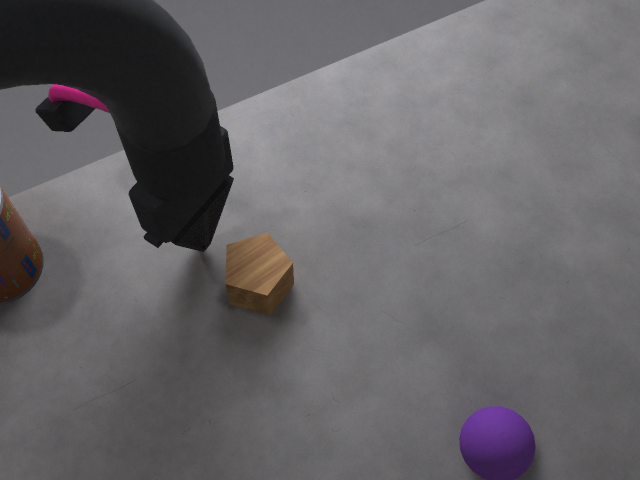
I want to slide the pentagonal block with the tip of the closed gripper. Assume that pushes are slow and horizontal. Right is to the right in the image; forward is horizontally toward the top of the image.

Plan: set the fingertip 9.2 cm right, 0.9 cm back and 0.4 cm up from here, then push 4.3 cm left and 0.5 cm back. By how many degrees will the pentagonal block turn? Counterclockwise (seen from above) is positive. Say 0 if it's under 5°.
24
